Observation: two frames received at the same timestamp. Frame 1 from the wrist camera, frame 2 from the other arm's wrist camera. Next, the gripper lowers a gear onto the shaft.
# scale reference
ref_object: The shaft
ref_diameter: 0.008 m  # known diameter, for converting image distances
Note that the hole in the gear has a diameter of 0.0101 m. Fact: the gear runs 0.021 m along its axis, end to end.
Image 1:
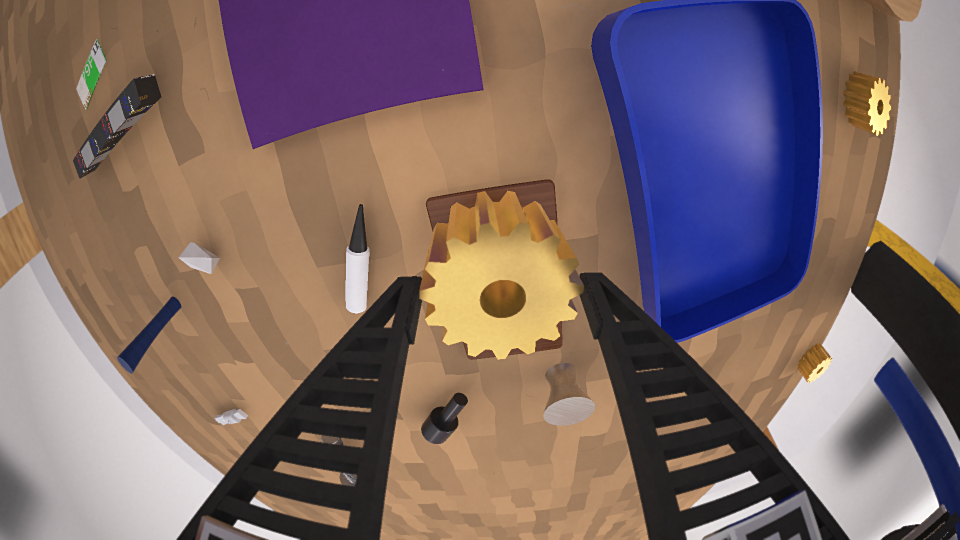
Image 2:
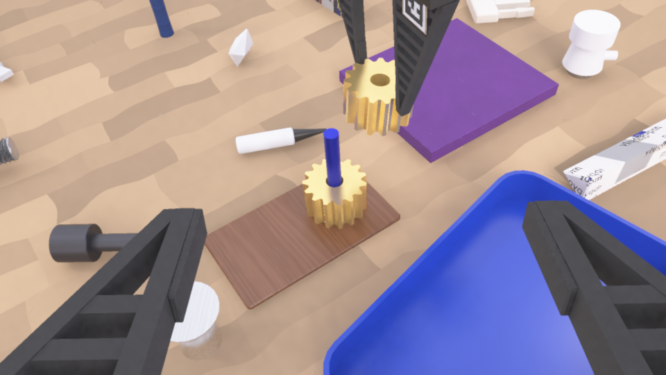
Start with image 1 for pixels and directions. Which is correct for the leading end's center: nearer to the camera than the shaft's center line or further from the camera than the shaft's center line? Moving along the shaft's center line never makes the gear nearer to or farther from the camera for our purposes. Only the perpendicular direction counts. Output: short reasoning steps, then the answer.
Image 1: leading end at (496, 254), shaft at (500, 328)
Image 2: leading end at (377, 112), shaft at (331, 133)
Let g be the gap along the axis, d the offset away from image 1's camera, and s the offset to the right in image 1
s ≈ 0.4 mm
In image 1 it looks -19.4 mm out along the axis: 0.68 g + 0.73 d = -19.4
In image 2 it looks 9.2 mm out along the axis: 0.73 g - 0.31 d - 0.61 s = 9.2
Solving: g = 1.2 mm, d = -27.7 mm
Answer: Nearer
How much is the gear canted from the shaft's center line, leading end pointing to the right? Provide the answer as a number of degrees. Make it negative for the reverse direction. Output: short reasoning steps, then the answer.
Leading end at (496, 254)
20 mm back along its center line: (502, 297)
If it were straight, that would be at (499, 301)
The difference has a component of 3.3 px to the right
At about 4.6 px/mm, that's 3.3 / 4.6 = 0.7 mm
Its back end leans asin(0.7 / 20) = 2° that way, so its leading end points to the left
Answer: -2
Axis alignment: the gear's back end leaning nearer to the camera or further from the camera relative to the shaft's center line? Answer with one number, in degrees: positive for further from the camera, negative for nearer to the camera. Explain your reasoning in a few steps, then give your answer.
If it were straight, the gear would be seen about 31° from end-on
It's seen about 28° from end-on
Its back end leans 31 - 28 = 3° nearer to the camera, so its leading end points further from the camera
Answer: -3
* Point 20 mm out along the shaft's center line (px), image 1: (503, 376)
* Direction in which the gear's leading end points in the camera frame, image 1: [-0.03, -0.50, 0.87]
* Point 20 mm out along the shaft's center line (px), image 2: (328, 103)
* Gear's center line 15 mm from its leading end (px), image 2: (379, 89)
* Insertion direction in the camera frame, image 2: [0.06, 0.65, 0.76]
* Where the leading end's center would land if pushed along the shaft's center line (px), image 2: (377, 113)
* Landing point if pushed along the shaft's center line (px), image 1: (495, 252)
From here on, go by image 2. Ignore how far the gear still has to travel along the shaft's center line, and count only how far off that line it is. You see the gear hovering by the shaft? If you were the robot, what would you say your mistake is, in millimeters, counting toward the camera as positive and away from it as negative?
-13.6 mm
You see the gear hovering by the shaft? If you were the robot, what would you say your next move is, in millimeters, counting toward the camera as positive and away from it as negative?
+13.6 mm
